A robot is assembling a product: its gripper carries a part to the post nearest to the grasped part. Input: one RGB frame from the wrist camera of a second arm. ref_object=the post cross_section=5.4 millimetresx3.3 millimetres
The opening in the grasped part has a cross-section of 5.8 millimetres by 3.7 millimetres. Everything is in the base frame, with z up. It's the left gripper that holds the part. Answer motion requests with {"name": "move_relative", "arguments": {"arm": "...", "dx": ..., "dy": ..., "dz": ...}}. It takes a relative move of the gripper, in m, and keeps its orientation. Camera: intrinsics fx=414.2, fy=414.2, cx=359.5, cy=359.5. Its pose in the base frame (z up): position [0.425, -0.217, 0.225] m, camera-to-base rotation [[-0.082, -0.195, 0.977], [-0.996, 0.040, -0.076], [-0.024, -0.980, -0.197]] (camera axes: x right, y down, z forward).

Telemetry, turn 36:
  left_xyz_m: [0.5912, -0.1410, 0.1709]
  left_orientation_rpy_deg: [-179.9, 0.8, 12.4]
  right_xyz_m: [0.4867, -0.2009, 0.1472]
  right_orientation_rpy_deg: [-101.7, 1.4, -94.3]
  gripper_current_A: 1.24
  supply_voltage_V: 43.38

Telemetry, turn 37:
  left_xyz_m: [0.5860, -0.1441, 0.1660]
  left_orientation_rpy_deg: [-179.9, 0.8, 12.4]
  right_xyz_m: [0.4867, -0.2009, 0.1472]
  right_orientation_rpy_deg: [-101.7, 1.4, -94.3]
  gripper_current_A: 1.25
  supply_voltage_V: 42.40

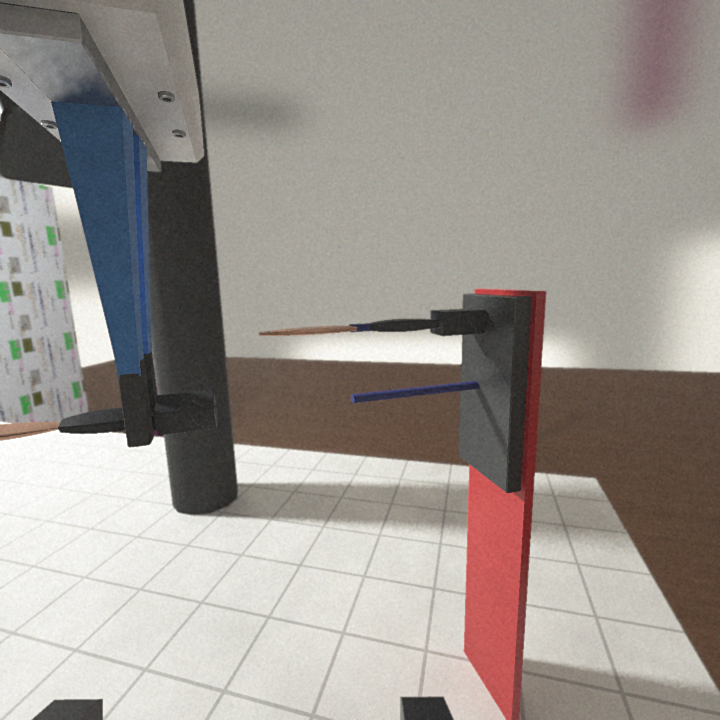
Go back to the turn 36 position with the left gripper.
{"name": "move_relative", "arguments": {"arm": "left", "dx": 0.0052, "dy": 0.0031, "dz": 0.0049}}
